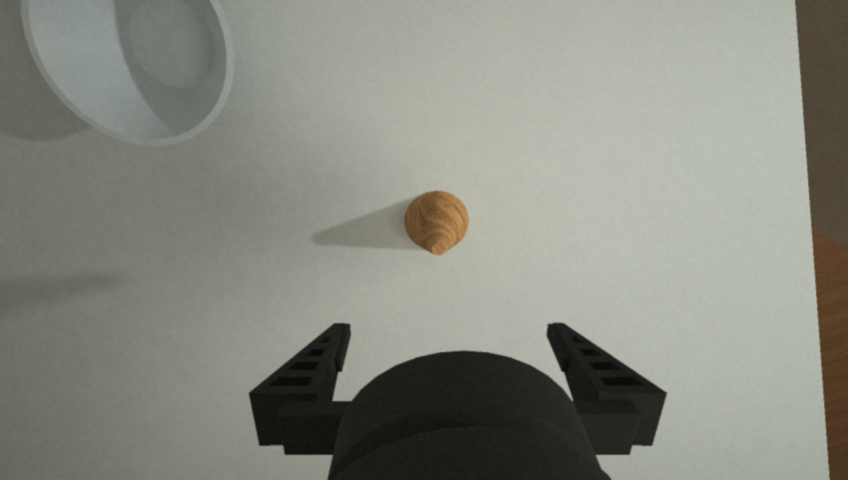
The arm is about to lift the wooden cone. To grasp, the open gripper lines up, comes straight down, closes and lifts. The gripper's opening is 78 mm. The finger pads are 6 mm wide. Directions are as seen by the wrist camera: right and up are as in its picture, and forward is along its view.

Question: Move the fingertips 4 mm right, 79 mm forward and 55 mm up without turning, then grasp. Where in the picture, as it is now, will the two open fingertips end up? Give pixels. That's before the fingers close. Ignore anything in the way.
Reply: (379, 206) and (515, 206)

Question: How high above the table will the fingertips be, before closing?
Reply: 27 mm

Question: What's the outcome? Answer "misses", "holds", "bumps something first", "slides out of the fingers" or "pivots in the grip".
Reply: misses

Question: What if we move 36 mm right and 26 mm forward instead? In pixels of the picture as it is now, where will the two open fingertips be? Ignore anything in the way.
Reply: (438, 317) and (609, 317)

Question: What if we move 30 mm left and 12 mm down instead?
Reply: (275, 358) and (471, 358)

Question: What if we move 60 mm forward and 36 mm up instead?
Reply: (369, 238) and (515, 238)

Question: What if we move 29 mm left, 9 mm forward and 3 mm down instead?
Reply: (284, 331) and (470, 331)
